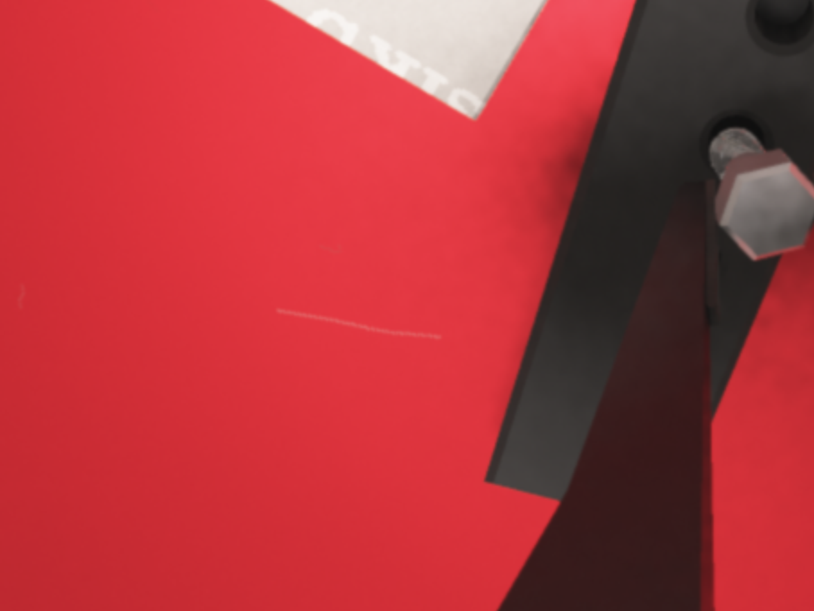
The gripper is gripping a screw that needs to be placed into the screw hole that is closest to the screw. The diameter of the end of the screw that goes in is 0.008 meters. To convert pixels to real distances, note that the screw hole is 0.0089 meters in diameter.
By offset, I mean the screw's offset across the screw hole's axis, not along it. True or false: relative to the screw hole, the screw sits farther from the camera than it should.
True
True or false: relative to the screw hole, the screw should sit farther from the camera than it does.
False
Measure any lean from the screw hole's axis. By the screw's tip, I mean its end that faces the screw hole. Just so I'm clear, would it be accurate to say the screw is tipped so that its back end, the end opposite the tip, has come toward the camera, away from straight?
Yes
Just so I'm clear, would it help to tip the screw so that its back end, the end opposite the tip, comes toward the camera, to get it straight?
No
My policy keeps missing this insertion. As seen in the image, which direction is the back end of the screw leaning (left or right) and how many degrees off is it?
Right, 11 degrees
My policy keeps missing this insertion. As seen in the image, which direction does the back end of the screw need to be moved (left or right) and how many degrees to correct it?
Left, 11 degrees
